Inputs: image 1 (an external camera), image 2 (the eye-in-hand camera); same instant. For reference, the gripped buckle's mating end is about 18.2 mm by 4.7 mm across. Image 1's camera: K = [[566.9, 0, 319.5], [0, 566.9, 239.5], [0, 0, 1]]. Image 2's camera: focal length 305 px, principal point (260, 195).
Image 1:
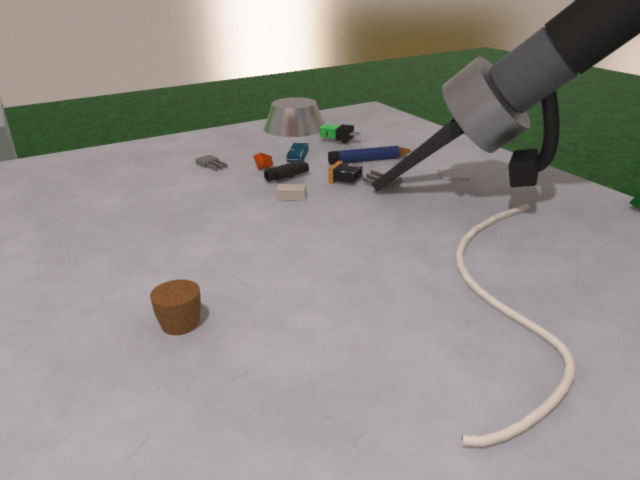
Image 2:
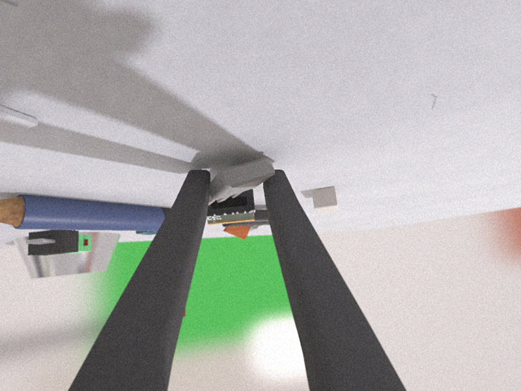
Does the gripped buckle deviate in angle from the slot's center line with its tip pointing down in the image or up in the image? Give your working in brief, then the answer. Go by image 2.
Tip at (219, 197)
30 mm back along its center line: (239, 180)
If it were straight, that would be at (214, 182)
The difference has a component of 3.5 px up in the image
At about 2.41 px/mm, that's 3.5 / 2.41 = 1.5 mm
Its rear end leans asin(1.5 / 30) = 3° that way, so its tip points down in the image
Final answer: Down
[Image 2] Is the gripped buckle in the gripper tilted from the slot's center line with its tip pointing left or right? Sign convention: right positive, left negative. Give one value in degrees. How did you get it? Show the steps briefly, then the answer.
Tip at (219, 197)
30 mm back along its center line: (239, 180)
If it were straight, that would be at (214, 182)
The difference has a component of 24.5 px right
At about 2.5 px/mm, that's 24.5 / 2.5 = 9.8 mm
Its rear end leans asin(9.8 / 30) = 19° that way, so its tip points left
Final answer: -19
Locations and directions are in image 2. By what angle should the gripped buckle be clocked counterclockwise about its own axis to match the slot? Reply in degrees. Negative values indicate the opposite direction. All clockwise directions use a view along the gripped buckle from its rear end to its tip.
-16
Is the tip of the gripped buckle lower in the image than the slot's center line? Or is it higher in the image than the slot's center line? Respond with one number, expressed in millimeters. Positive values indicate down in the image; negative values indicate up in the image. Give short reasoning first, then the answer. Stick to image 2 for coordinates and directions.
Tip at (219, 197), slot at (229, 202)
Gap along the axis ≈ 8.8 mm
Pushed straight in, it lands at (220, 200)
Its miss has a component of 1.4 px up in the image
Scale that way ≈ 1.88 px/mm
Offset = 1.4 / 1.88 = 0.7 mm
Final answer: -0.7
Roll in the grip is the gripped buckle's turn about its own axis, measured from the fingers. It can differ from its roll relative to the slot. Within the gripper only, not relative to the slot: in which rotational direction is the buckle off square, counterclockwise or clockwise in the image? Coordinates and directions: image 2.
Counterclockwise
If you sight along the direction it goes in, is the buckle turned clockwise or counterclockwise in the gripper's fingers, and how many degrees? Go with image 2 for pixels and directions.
Counterclockwise, 21 degrees
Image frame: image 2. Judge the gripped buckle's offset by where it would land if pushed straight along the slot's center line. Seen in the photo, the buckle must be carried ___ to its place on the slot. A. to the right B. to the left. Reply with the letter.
A
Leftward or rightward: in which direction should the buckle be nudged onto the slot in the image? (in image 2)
Rightward
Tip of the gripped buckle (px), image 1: (367, 175)
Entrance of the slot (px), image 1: (358, 174)
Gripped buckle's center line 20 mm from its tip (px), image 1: (381, 179)
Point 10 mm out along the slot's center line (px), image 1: (366, 175)
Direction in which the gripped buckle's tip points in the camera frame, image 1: [-0.70, -0.33, 0.63]
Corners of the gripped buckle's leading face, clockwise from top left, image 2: (201, 197), (232, 188), (235, 197), (205, 206)
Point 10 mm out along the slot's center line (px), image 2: (228, 198)
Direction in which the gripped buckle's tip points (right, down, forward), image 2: [-0.40, 0.24, 0.89]
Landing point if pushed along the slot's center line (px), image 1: (359, 174)
